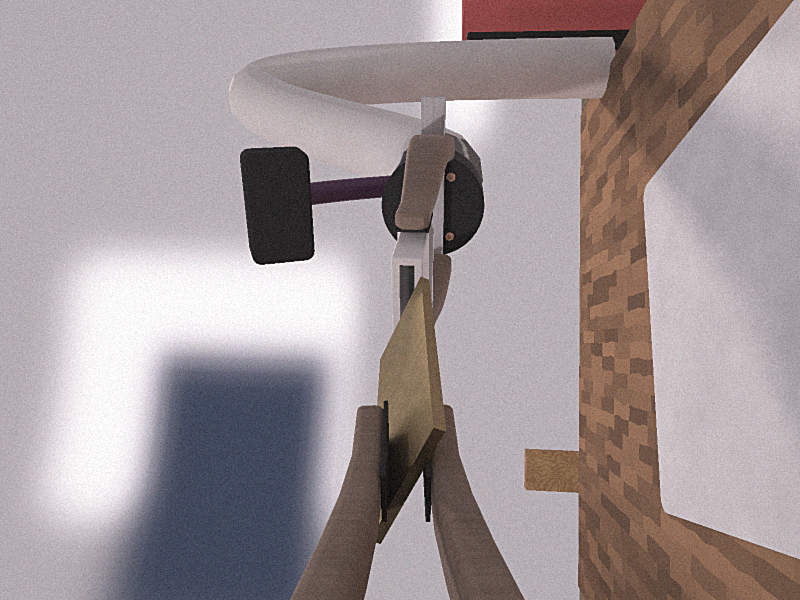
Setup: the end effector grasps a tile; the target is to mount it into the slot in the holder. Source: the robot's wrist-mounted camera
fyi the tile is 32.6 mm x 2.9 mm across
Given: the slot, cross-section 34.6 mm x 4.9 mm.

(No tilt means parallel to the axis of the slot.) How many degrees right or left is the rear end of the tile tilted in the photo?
6° right.

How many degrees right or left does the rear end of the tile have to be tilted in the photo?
6° left.

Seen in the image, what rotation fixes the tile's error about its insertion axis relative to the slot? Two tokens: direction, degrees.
anticlockwise 24

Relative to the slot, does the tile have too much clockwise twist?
Yes.

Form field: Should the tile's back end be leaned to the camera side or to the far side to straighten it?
The back end should be leaned 2° to the far side.

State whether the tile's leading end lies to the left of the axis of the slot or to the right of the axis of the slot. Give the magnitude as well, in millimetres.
0.6 mm left

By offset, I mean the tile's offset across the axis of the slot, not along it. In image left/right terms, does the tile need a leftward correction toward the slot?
No

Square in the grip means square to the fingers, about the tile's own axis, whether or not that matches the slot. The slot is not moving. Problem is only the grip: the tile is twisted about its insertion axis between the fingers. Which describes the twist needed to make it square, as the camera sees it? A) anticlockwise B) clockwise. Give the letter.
A

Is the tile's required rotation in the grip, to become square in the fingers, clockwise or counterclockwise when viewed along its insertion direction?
Counterclockwise

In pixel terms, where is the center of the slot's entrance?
(407, 313)

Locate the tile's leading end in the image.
(403, 320)

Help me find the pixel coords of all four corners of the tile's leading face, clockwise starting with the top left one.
(420, 276), (429, 279), (388, 361), (380, 358)

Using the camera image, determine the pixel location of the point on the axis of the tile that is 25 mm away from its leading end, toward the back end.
(404, 359)

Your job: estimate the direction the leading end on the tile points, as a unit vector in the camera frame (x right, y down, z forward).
[0.00, -0.41, 0.91]

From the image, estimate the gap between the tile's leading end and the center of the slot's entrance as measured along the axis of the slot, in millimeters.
6.3

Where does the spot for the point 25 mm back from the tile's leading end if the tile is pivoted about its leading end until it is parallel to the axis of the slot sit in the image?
(394, 360)

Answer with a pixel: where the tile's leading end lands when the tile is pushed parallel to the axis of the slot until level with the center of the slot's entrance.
(405, 311)

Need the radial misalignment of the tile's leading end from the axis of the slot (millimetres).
0.8
